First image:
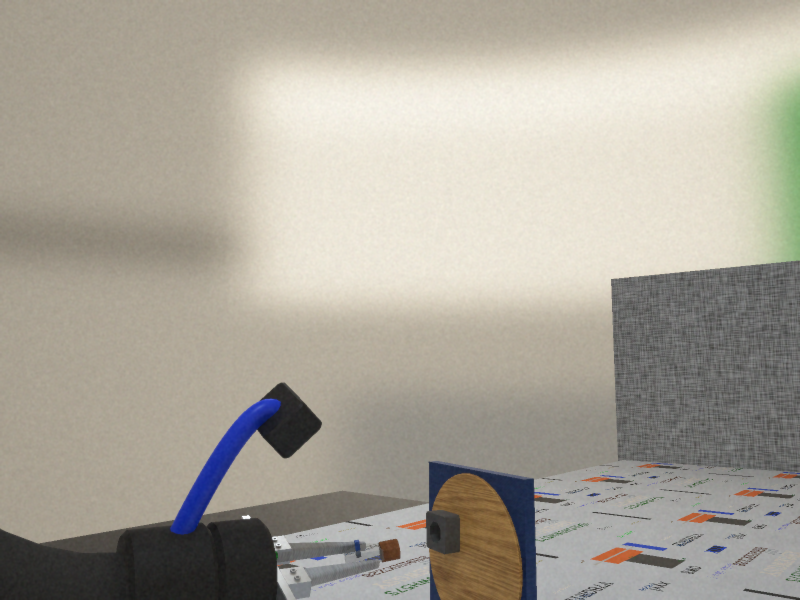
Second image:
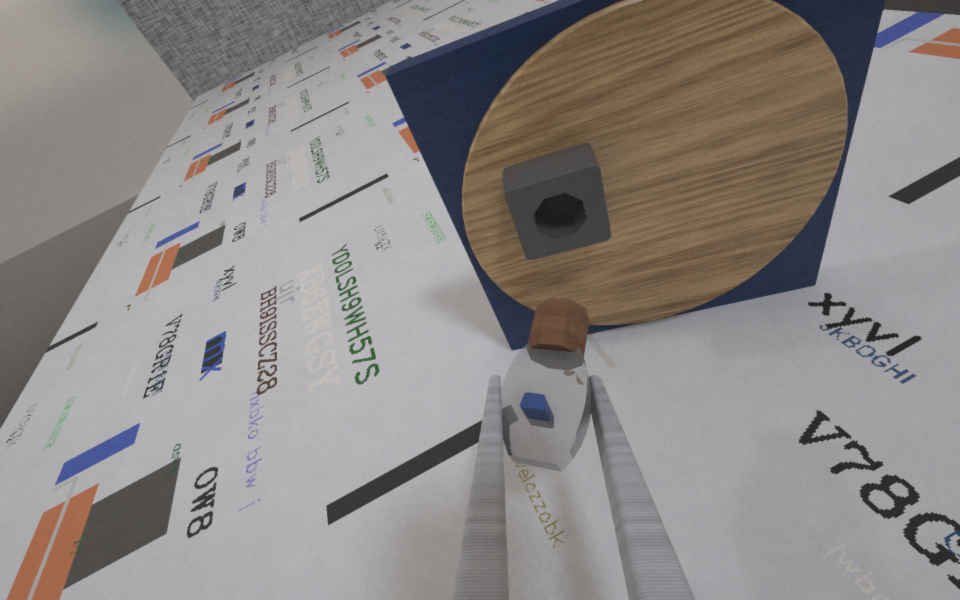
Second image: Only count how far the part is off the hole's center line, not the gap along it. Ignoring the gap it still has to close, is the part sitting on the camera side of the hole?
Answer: No
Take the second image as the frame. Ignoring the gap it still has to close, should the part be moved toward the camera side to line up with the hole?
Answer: Yes
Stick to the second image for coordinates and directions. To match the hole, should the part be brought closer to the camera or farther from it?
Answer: Closer
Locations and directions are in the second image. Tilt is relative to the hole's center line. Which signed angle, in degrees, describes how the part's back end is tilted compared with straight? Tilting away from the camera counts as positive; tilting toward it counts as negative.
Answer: +9°
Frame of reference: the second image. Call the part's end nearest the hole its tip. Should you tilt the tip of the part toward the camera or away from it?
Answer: away
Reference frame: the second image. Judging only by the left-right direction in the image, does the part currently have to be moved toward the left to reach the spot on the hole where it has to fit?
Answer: No
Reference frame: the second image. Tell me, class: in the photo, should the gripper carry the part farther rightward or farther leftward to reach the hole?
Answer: It should carry it farther rightward.
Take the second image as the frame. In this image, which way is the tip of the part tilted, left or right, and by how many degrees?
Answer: Right, 18 degrees
